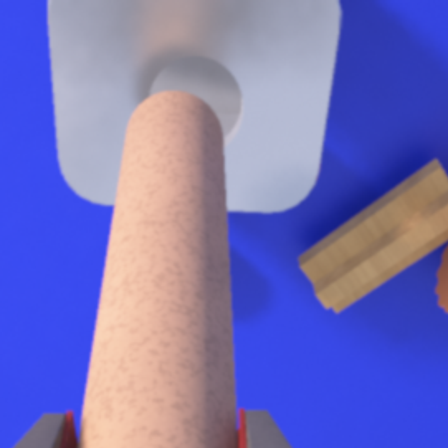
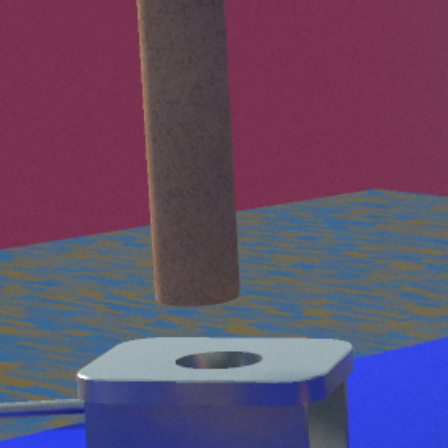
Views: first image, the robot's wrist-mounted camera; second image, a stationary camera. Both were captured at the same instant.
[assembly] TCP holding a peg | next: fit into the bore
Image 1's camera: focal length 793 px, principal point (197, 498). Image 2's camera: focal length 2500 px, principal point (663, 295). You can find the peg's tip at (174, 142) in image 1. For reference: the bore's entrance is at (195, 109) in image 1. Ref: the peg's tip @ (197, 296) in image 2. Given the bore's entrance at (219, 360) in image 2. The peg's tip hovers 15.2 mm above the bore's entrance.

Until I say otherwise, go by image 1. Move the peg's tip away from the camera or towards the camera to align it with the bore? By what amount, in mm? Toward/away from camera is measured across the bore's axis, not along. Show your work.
Image 1: leading end at (174, 142), bore at (195, 109)
Image 2: leading end at (197, 296), bore at (219, 360)
Let g be the gap along the axis, d the offset away from image 1's camera, and s the offset to the right in image 1
s ≈ -3.9 mm
In image 1 it looks 5.9 mm out along the axis: 0.29 g + 0.96 d + 0.03 s = 5.9
In image 2 it looks 14.8 mm out along the axis: 0.98 g - 0.19 d - 0.06 s = 14.8
Solving: g = 15.2 mm, d = 1.7 mm
=> Towards, 1.7 mm
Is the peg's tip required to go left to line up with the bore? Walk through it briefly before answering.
Leading end at (174, 142), bore at (195, 109)
Gap along the axis ≈ 15.2 mm
Pushed straight in, it lands at (176, 116)
Its miss has a component of 18.5 px left
Scale that way ≈ 4.79 px/mm
Offset = 18.5 / 4.79 = 3.9 mm
=> No
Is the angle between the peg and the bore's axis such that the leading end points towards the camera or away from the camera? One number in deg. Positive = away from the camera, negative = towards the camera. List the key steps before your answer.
If it were straight, the peg would be seen about 19° from end-on
It's seen about 23° from end-on
Its rear end leans 23 - 19 = 4° away from the camera, so its leading end points towards the camera
=> -4
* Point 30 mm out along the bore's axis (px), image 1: (194, 163)
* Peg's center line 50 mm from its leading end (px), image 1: (167, 280)
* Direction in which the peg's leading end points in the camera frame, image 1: [0.00, -0.73, 0.69]
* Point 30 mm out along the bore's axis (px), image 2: (213, 231)
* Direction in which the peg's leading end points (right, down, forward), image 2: [0.01, 0.97, 0.24]
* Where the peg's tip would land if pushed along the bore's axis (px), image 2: (200, 361)
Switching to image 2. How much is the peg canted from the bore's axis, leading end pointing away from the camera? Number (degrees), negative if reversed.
4
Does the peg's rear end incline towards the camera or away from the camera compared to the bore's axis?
Towards
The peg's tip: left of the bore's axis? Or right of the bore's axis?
Left
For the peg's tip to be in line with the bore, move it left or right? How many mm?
Right, 4.2 mm
